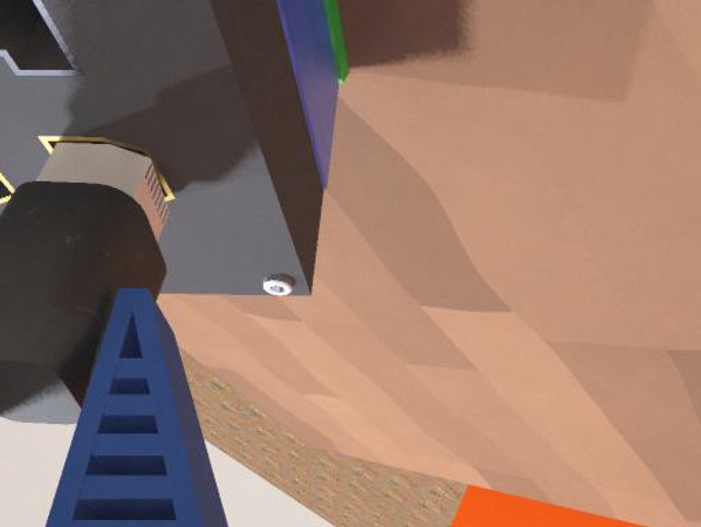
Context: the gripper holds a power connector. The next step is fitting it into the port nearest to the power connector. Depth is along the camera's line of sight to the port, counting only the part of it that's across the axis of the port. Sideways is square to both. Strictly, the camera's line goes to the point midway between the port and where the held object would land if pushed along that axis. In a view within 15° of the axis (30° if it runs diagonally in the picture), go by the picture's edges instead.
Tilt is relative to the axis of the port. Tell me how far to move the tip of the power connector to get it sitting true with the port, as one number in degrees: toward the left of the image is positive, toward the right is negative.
6.3°
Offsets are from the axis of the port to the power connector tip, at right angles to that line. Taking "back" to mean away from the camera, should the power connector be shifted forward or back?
back
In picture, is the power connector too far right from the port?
Yes
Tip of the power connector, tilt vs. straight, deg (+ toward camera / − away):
-9.7°
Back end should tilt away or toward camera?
away
